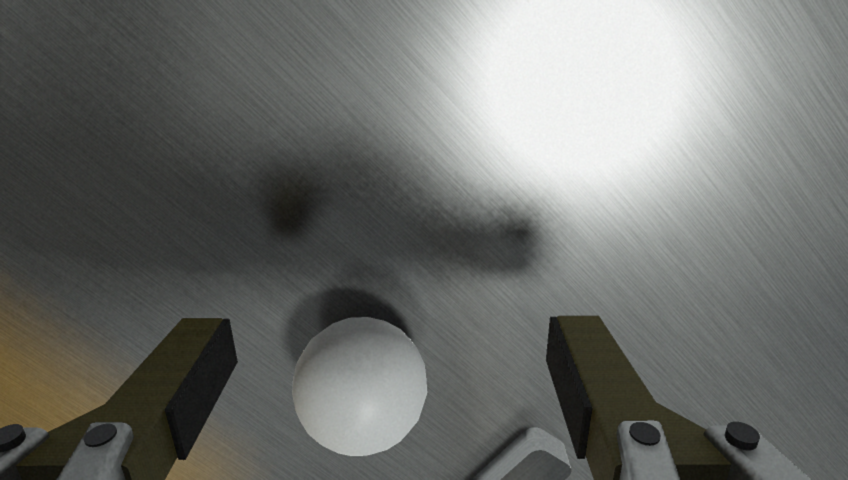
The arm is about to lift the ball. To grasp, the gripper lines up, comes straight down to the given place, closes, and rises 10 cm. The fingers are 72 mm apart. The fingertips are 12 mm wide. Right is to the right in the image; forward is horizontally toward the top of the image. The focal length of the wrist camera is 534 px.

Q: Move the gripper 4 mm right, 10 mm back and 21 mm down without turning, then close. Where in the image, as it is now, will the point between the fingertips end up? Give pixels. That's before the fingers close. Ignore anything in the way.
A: (410, 325)

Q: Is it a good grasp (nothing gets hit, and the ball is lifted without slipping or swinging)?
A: No.
